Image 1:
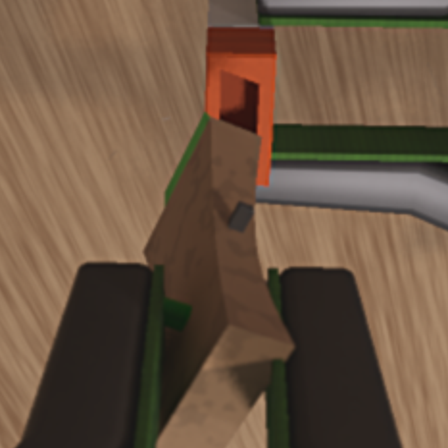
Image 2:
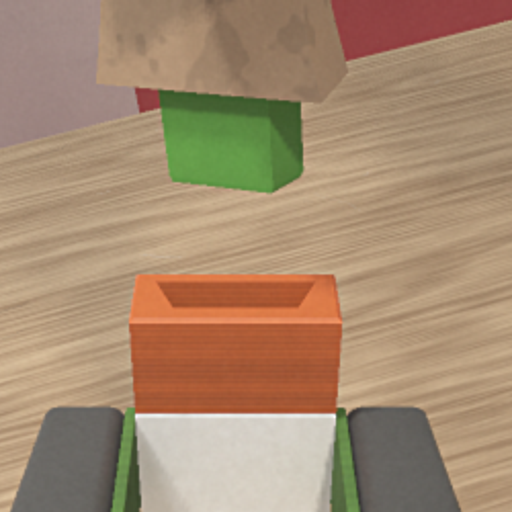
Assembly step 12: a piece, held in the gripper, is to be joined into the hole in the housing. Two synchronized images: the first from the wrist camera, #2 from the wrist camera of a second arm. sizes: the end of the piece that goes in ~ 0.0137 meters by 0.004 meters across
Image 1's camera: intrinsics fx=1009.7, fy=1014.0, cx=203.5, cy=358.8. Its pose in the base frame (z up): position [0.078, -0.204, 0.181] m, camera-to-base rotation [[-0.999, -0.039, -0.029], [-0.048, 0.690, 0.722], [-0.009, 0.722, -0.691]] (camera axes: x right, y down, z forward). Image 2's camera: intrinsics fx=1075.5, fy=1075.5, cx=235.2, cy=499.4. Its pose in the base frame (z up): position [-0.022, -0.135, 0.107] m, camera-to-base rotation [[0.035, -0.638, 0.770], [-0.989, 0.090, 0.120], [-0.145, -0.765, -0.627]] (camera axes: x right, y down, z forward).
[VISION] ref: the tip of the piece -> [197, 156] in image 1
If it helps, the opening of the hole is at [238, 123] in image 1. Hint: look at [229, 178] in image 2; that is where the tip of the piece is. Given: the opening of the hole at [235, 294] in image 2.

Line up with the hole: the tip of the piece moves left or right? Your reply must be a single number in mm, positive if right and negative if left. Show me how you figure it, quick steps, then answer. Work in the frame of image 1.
Leading end at [197, 156], hole at [238, 123]
Gap along the axis ≈ 9.3 mm
Pushed straight in, it lands at [199, 126]
Its miss has a component of 39.5 px left
Scale that way ≈ 7.03 px/mm
Offset = 39.5 / 7.03 = 5.6 mm
So: 5.6
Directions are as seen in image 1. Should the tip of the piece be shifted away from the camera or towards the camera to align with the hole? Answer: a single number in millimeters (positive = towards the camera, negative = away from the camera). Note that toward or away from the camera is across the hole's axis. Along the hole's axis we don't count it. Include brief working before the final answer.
Image 1: leading end at [197, 156], hole at [238, 123]
Image 2: leading end at [229, 178], hole at [235, 294]
Let g be the gap along the axis, d the offset away from image 1's camera, and s the offset to the right in image 1
s ≈ -5.6 mm
In image 1 it looks 4.2 mm out along the axis: 0.42 g + 0.91 d + 0.04 s = 4.2
In image 2 it looks 10.9 mm out along the axis: 0.89 g - 0.46 s = 10.9
Solving: g = 9.4 mm, d = 0.5 mm
So: 0.5
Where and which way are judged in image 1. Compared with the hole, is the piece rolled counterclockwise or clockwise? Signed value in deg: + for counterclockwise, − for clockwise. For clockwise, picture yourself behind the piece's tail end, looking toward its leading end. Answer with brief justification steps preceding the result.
Across its leading end, its midline runs from [184, 151] to [210, 161]
Matched to the hole, that would run from [183, 156] to [211, 156]
So it's rolled about 24° clockwise
So: -24
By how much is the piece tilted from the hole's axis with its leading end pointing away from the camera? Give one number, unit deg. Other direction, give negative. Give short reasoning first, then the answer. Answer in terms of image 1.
Leading end at [197, 156]
30 mm back along its center line: [206, 297]
If it were straight, that would be at [189, 279]
The difference has a component of 18.5 px away from the camera
At about 7.42 px/mm, that's 18.5 / 7.42 = 2.5 mm
Its tail end leans asin(2.5 / 30) = 5° that way, so its leading end points towards the camera
So: -5
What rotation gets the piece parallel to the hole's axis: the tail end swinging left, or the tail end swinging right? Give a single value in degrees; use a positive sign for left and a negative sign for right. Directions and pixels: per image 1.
4
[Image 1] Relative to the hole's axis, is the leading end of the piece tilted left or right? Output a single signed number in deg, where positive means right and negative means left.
-4
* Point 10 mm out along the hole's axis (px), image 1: [239, 155]
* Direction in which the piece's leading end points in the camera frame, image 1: [-0.04, -0.68, 0.73]
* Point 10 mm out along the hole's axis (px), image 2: [235, 195]
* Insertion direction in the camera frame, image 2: [0.00, 0.78, 0.62]
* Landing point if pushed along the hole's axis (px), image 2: [229, 268]
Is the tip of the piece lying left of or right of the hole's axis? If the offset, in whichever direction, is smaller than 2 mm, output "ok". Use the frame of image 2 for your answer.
ok
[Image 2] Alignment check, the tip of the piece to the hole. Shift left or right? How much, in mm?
0.6 mm right
